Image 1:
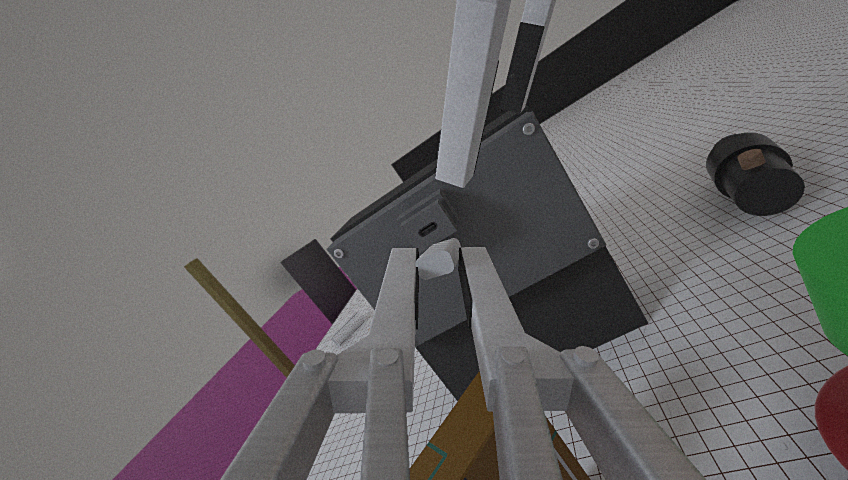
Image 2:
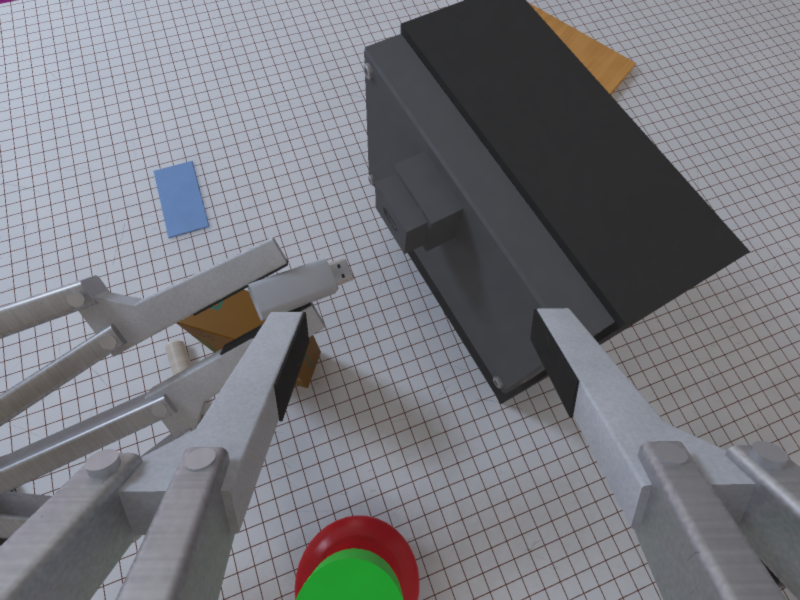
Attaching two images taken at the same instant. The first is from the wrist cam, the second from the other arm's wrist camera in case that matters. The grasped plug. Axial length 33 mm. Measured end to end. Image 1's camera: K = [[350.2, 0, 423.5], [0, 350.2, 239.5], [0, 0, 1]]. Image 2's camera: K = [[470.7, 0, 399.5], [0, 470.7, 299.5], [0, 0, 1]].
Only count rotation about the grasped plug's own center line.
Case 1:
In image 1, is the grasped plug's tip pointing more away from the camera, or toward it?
Away
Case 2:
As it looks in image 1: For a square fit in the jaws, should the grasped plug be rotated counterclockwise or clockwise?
Clockwise
